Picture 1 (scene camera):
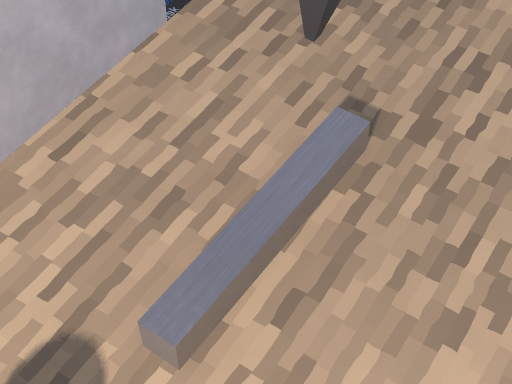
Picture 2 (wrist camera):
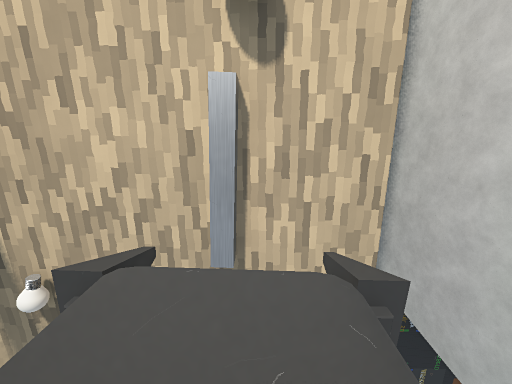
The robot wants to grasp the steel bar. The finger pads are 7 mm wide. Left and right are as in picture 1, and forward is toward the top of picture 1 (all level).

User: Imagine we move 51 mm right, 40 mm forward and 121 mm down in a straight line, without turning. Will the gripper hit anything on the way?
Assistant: No
